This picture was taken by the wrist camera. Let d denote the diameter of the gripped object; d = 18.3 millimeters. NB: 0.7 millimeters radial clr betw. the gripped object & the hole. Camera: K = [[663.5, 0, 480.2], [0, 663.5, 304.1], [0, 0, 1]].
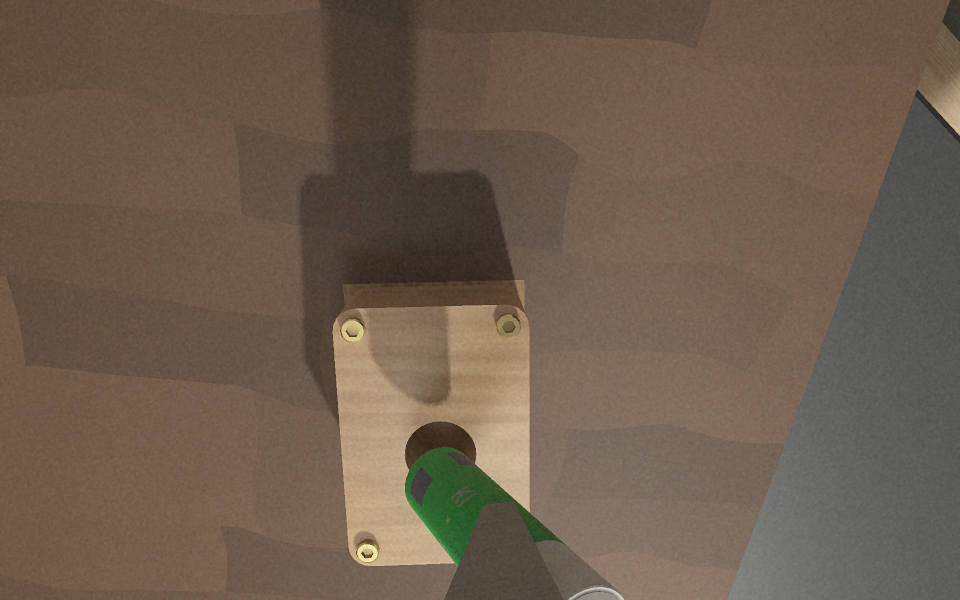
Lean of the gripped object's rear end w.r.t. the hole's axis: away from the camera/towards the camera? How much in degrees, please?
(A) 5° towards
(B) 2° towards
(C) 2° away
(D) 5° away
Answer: A
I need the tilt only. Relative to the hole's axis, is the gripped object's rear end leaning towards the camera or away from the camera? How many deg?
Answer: 5° towards
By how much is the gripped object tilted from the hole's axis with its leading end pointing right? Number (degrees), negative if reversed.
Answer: -24
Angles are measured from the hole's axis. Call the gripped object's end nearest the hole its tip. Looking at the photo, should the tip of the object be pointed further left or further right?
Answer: It should be pointed further right.
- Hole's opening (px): [440, 454]
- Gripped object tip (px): [438, 481]
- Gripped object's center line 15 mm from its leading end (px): [463, 507]
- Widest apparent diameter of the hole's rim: 72 px
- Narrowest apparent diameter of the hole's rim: 65 px
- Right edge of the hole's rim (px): [476, 456]
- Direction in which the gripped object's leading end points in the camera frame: [-0.43, -0.16, 0.89]
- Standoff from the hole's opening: 15 mm
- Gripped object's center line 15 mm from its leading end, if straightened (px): [436, 513]
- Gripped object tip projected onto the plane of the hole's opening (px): [440, 454]
